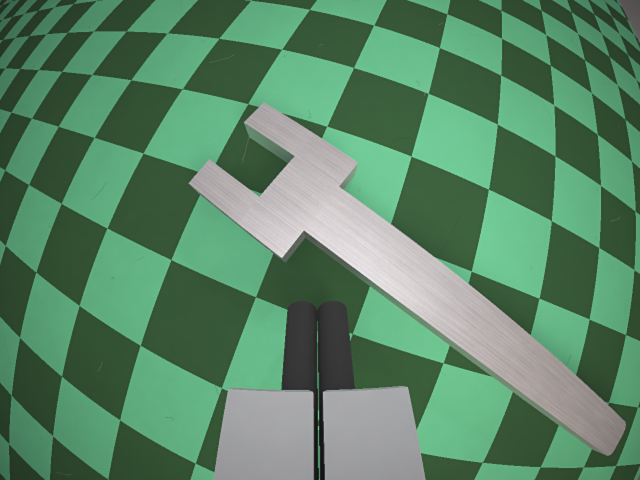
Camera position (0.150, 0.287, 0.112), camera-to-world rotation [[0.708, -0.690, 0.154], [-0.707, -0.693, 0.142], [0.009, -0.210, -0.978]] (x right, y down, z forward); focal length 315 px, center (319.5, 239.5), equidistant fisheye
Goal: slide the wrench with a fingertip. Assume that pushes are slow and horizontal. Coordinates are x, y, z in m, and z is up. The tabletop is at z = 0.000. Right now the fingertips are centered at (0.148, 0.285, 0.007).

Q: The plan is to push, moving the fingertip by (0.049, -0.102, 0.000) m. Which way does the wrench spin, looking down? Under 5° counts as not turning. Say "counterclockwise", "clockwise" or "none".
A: counterclockwise
